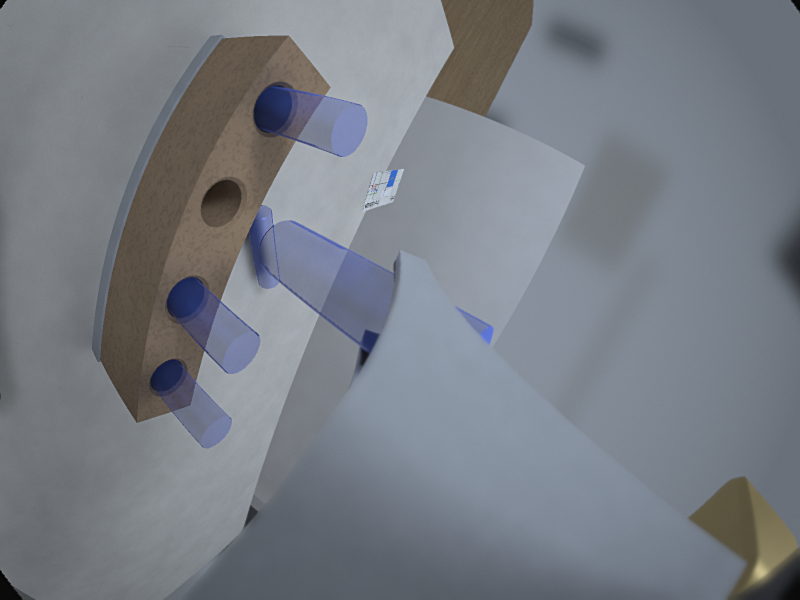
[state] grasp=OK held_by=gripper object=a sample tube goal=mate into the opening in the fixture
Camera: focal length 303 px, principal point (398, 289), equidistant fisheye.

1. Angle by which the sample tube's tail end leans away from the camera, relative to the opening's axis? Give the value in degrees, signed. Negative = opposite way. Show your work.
If it were straight, the sample tube would be seen about 54° from end-on
It's seen about 37° from end-on
Its tail end leans 54 - 37 = 17° towards the camera, so its tip points away from the camera
Answer: -17
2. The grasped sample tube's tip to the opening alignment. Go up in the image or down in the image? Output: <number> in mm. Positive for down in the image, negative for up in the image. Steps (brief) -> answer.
Tip at (282, 247), opening at (224, 205)
Gap along the axis ≈ 40.1 mm
Pushed straight in, it lands at (221, 208)
Its miss has a component of 3.9 px down in the image
Scale that way ≈ 2.35 px/mm
Offset = 3.9 / 2.35 = 1.7 mm
Answer: -1.7
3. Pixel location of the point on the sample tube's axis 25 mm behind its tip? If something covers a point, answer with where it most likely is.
(324, 275)
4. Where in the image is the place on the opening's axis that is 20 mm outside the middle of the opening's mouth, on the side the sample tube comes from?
(251, 222)
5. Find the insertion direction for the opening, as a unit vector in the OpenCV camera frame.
[-0.85, -0.48, 0.23]
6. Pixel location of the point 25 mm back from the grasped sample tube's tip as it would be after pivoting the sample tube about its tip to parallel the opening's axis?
(336, 280)
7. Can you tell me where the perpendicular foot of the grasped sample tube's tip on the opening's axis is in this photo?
(285, 243)
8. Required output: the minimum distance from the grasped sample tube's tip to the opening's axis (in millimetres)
1.7
